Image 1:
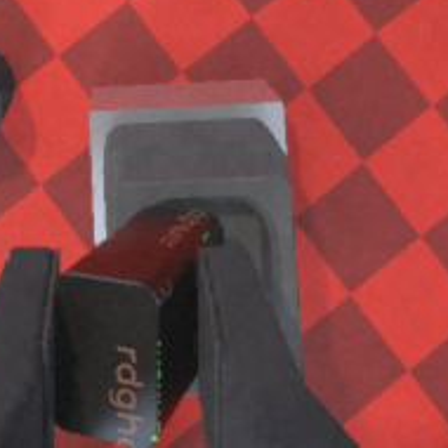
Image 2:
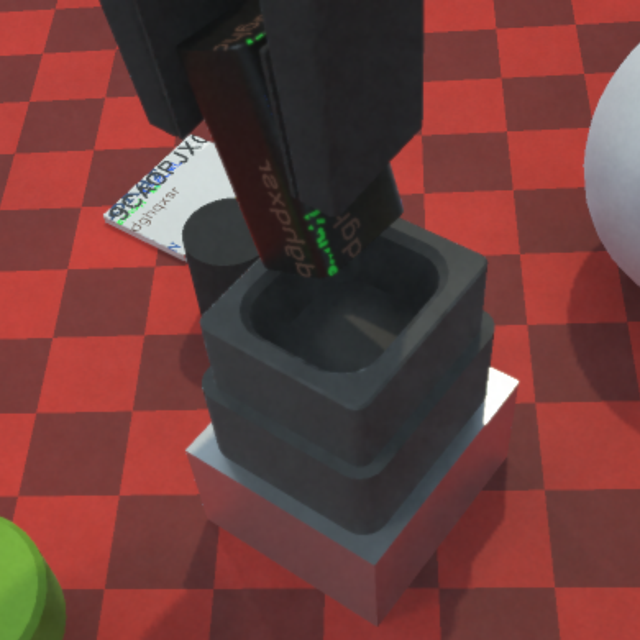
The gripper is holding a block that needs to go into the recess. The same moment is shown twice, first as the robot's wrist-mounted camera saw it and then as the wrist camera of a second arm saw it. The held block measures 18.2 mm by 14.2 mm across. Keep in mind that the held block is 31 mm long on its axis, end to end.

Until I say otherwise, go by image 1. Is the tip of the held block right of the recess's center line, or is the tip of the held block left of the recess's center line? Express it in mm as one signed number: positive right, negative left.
-3.9
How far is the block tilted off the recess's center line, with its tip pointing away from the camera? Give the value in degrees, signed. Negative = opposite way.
8
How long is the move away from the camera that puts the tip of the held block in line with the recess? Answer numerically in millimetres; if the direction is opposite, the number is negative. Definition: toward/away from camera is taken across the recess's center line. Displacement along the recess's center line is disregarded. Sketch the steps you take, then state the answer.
Image 1: tip at x=180, y=271, recess at x=208, y=286
Image 2: tip at x=333, y=238, recess at x=344, y=289
Let g be the gap along the axis, d the offset away from image 1's camera, and s the offset to the right in image 1
s ≈ -3.9 mm
In image 1 it looks -2.9 mm out along the axis: 0.39 g + 0.92 d + 0.03 s = -2.9
In image 2 it looks 7.1 mm out along the axis: 0.69 g - 0.63 d - 0.36 s = 7.1
Solving: g = 4.0 mm, d = -4.7 mm
Final answer: 4.7
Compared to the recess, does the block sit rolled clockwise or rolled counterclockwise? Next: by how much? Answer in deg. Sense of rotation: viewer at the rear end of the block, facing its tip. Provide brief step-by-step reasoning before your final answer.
Across its tip, its midline runs from x=136, y=264 to x=224, y=278
Matched to the recess, that would run from x=136, y=267 to x=224, y=275
So it's rolled about 3° clockwise
Final answer: clockwise, 3 degrees
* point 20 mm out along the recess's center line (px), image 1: x=223, y=351
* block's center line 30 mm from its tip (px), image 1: x=107, y=354
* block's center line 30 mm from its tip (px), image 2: x=258, y=23
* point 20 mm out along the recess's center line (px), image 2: x=336, y=176
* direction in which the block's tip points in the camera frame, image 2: [0.32, 0.71, 0.63]
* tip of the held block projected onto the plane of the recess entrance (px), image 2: x=335, y=259
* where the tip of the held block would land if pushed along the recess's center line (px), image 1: x=178, y=260
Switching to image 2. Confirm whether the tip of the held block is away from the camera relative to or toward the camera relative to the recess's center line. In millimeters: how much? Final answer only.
away, 6.1 mm
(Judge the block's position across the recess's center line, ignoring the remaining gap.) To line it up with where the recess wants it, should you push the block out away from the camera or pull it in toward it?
Pull in
